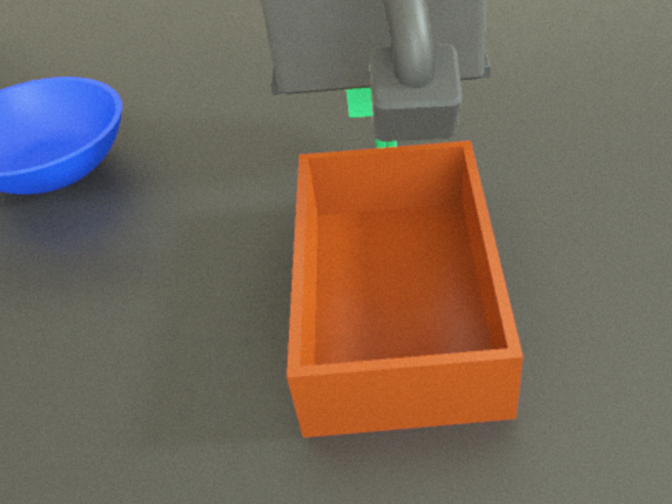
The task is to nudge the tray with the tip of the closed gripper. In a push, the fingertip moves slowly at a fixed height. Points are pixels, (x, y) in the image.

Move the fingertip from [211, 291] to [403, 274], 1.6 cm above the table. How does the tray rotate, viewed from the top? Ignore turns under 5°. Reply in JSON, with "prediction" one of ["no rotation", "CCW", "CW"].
{"prediction": "no rotation"}
